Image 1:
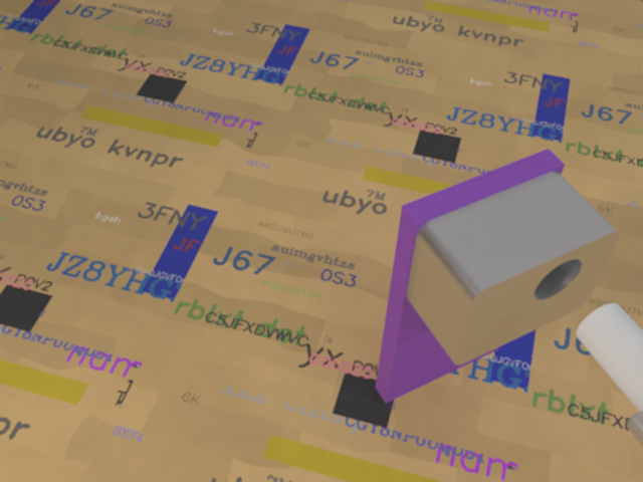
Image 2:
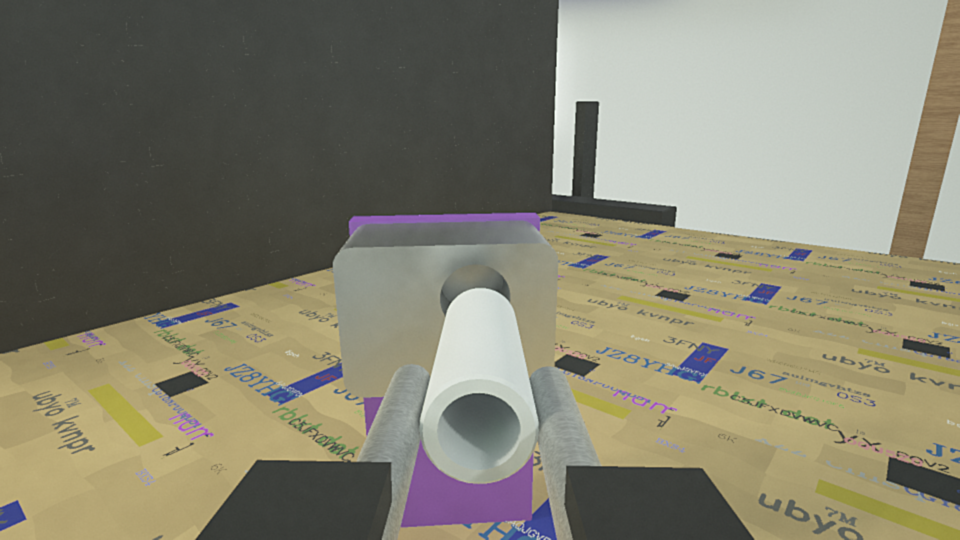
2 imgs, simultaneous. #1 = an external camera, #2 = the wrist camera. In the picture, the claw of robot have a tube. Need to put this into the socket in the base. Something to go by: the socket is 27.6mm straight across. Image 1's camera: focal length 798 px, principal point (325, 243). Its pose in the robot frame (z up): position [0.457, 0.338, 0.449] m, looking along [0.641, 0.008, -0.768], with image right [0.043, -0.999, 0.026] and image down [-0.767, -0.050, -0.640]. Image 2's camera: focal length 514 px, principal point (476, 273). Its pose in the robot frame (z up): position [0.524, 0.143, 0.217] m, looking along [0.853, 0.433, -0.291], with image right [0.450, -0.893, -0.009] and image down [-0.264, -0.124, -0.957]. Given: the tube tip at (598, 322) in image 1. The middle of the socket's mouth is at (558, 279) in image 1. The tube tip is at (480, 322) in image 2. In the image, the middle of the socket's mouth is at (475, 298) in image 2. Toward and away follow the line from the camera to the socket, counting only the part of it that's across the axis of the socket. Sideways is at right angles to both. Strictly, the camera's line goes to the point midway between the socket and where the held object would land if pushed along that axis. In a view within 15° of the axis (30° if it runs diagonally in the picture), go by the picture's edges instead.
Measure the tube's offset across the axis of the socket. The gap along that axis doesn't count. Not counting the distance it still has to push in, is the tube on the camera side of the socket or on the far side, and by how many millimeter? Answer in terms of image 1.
On the camera side, 1.4 mm.
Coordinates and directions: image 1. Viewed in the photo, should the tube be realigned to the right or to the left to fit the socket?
Left
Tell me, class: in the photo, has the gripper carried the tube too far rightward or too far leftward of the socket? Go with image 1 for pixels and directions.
It has carried it too far rightward.
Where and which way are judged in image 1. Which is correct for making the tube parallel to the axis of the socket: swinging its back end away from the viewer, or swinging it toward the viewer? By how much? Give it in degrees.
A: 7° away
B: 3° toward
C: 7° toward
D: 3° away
A
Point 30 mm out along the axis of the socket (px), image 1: (599, 326)
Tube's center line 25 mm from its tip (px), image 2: (480, 348)
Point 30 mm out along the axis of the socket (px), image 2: (481, 328)
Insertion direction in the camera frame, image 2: [-0.07, -0.29, 0.95]
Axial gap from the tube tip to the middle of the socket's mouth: 28.4 mm
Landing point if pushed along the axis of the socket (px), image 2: (475, 294)
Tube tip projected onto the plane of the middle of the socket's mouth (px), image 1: (558, 277)
